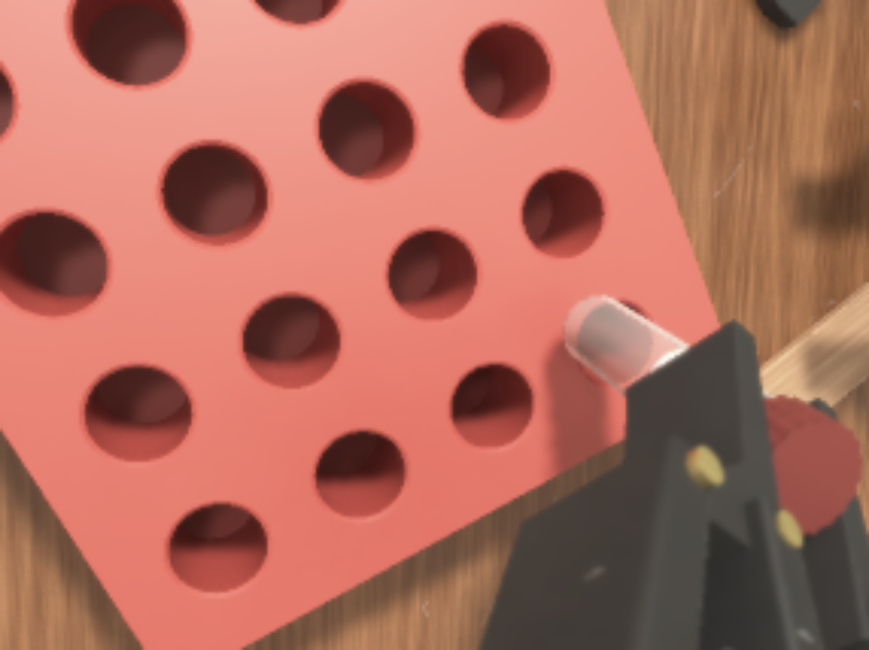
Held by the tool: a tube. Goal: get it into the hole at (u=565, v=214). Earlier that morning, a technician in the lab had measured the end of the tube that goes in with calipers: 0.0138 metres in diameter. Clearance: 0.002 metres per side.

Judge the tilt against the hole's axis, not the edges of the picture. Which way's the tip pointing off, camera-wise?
Toward the camera.
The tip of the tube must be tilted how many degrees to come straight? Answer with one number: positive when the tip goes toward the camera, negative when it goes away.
-3.8°
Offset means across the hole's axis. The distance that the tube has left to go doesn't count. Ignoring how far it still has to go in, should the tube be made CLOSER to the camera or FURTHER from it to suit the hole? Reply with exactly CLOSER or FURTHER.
CLOSER
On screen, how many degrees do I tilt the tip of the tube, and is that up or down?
7.5°, down
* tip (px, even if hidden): [593, 328]
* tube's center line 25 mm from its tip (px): [649, 367]
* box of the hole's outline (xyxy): [523, 170, 605, 258]
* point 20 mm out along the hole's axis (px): [602, 219]
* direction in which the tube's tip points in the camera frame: [-0.41, -0.33, 0.85]
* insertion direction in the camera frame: [-0.38, -0.19, 0.90]
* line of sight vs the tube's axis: 28.9°
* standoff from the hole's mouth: 12 mm
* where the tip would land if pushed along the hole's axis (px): [572, 320]
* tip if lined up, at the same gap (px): [586, 217]
